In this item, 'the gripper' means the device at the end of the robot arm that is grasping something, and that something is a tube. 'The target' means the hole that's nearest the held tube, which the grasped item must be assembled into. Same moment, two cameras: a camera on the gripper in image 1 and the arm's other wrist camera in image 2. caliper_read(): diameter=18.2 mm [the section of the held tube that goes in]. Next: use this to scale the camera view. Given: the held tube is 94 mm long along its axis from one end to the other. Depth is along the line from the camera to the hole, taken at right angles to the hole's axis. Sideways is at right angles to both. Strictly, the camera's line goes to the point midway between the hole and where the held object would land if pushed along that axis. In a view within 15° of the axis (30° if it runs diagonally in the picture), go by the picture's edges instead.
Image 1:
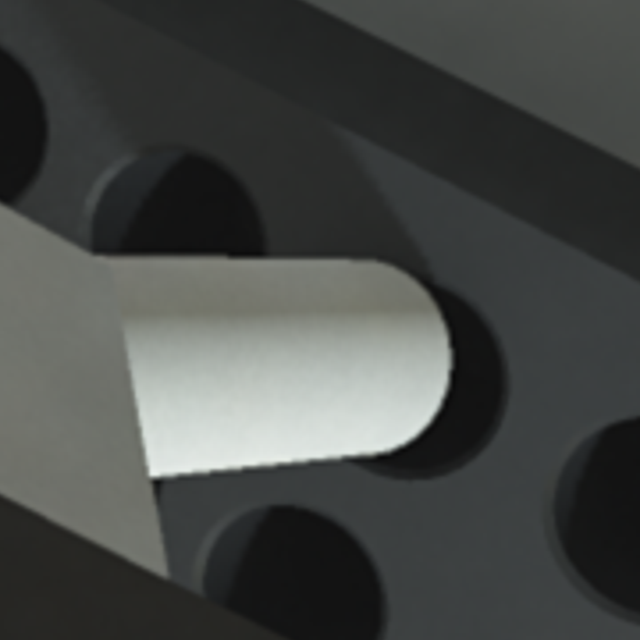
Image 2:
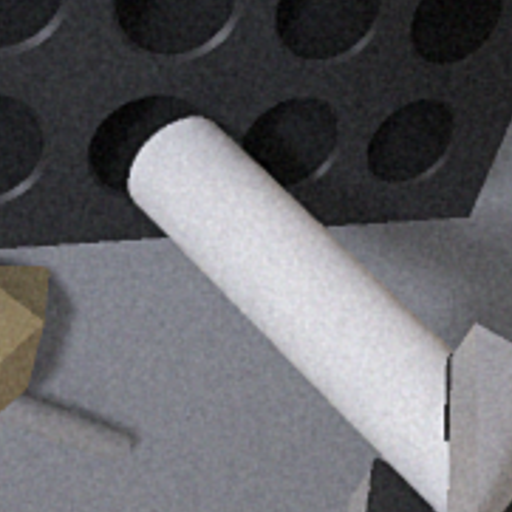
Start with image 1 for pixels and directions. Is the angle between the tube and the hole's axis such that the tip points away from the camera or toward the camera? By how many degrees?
6° toward
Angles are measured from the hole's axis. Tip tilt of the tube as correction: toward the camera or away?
As correction, the tip should be tilted 6° away from the camera.
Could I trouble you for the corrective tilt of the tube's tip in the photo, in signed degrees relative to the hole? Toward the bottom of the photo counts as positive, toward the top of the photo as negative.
-13°
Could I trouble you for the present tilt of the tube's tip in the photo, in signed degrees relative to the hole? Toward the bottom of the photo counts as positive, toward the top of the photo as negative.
+13°
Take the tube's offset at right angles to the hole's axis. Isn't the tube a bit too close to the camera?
No
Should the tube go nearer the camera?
Yes
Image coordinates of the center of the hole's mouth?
(401, 375)
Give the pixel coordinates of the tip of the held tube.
(367, 356)
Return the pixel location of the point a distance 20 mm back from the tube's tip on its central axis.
(251, 361)
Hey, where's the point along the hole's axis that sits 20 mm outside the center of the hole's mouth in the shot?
(331, 418)
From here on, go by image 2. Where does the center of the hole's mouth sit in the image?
(149, 149)
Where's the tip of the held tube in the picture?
(173, 161)
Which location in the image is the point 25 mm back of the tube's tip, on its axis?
(269, 255)
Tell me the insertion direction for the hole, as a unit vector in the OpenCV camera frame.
[-0.52, -0.69, 0.50]
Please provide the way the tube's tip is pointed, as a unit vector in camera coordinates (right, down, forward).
[-0.68, -0.66, 0.32]
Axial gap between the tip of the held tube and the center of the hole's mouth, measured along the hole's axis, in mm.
2 mm
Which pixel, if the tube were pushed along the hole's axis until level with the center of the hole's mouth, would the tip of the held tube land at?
(168, 153)
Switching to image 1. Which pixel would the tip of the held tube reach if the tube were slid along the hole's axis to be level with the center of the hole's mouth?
(375, 352)
